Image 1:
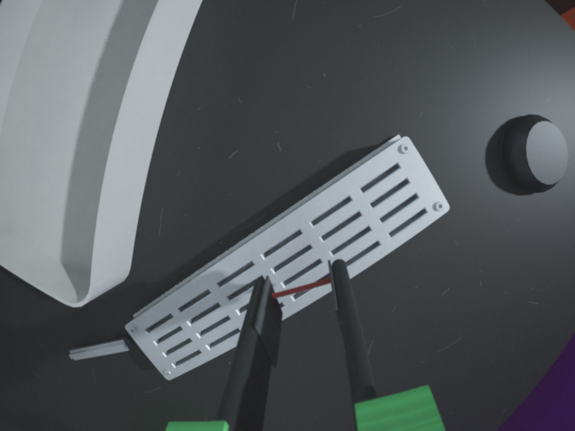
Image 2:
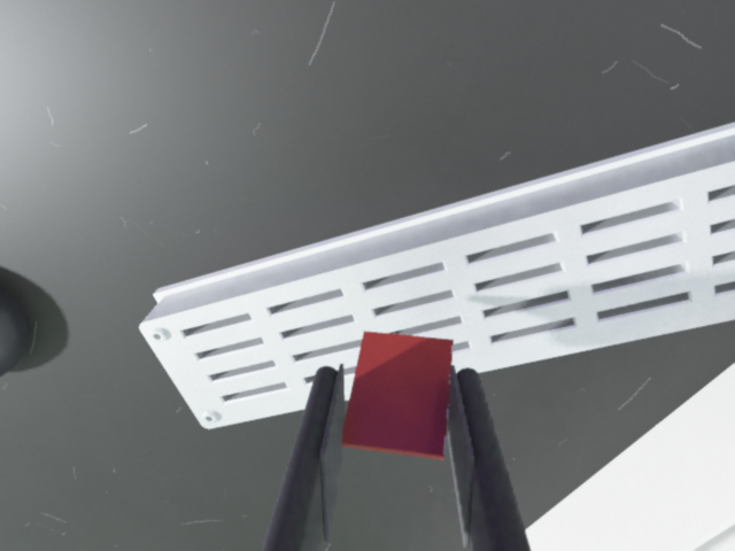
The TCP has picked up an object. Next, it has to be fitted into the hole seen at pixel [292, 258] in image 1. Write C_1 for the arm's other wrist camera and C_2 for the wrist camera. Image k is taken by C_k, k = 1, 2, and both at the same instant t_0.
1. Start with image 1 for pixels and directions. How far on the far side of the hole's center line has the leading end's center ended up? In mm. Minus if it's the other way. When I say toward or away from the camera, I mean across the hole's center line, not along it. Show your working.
Image 1: leading end at (304, 288), hole at (292, 258)
Image 2: leading end at (408, 336), hole at (422, 329)
Let g be the gap along the axis, d the offset away from image 1's camera, and s the offset to the right in image 1
s ≈ 7.6 mm
In image 1 it looks 13.2 mm out along the axis: 0.26 g + 0.96 d - 0.08 s = 13.2
In image 2 it looks 2.0 mm out along the axis: 0.57 g - 0.76 d - 0.31 s = 2.0
Solving: g = 19.7 mm, d = 9.0 mm
=> 9.0

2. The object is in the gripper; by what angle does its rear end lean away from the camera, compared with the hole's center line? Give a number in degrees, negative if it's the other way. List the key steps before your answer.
Leading end at (304, 288)
30 mm back along its center line: (302, 288)
If it were straight, that would be at (303, 314)
The difference has a component of 24.3 px toward the camera
At about 2.34 px/mm, that's 24.3 / 2.34 = 10.4 mm
Its rear end leans asin(10.4 / 30) = 20° that way, so its leading end points away from the camera
=> -20

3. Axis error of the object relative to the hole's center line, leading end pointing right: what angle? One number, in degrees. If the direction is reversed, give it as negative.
3

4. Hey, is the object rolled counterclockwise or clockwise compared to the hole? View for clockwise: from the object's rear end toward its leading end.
clockwise
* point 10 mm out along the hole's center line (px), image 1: (291, 263)
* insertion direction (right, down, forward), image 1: [0.06, -0.12, 0.99]
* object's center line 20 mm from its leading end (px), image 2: (398, 404)
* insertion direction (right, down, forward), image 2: [0.10, -0.48, 0.87]
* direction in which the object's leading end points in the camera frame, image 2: [0.17, -0.74, 0.65]
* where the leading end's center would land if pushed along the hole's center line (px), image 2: (410, 298)
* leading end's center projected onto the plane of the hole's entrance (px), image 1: (304, 276)
